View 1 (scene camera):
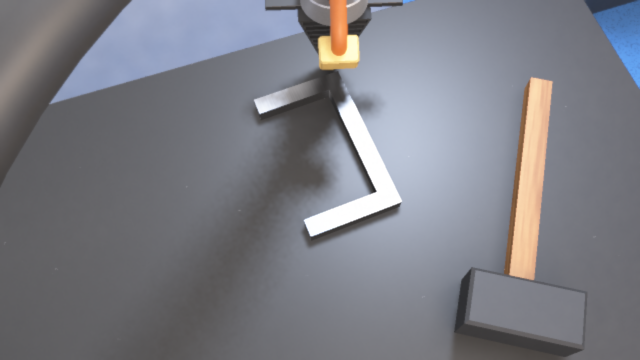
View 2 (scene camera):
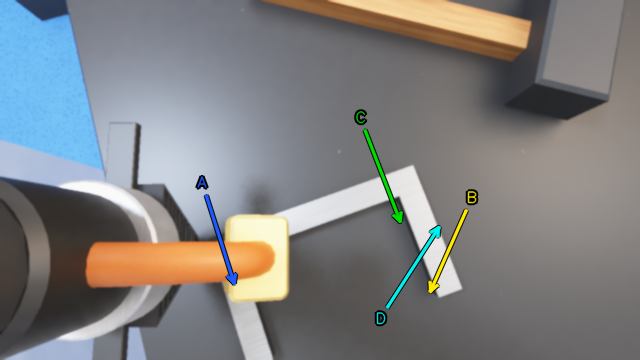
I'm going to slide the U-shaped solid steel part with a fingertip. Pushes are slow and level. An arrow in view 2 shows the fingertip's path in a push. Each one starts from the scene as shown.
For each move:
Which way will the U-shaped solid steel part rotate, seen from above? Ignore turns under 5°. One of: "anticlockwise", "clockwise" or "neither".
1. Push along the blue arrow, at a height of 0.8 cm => anticlockwise
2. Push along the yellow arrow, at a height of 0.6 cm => clockwise
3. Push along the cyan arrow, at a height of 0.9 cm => anticlockwise
